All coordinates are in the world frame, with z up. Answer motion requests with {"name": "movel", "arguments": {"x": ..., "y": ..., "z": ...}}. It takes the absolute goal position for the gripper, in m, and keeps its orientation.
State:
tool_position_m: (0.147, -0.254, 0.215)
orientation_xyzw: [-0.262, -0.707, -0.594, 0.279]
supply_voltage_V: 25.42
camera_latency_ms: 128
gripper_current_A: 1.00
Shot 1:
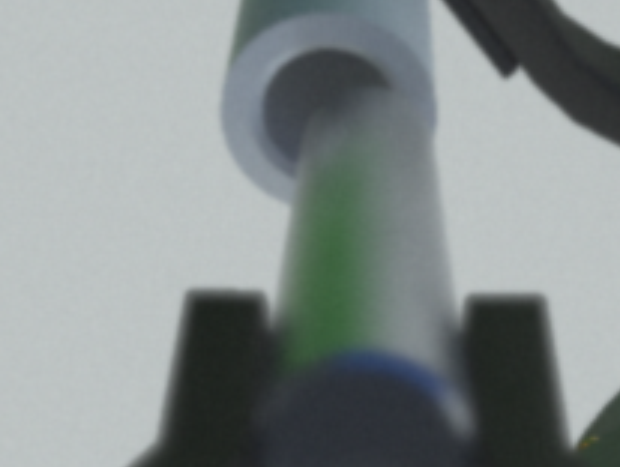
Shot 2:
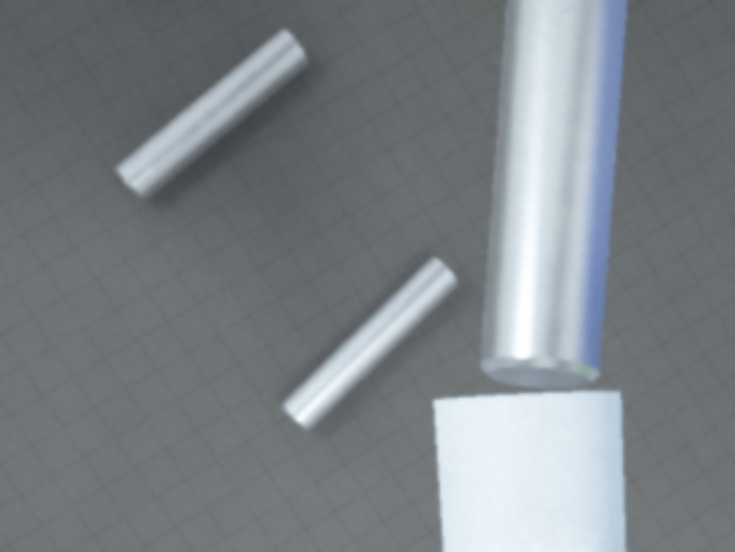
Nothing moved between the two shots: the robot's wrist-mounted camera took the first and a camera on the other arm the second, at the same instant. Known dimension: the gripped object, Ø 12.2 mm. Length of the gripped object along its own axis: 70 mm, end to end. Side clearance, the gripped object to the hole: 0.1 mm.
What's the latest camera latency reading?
128 ms
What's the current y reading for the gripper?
-0.254
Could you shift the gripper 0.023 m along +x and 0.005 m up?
{"name": "movel", "arguments": {"x": 0.170, "y": -0.254, "z": 0.220}}
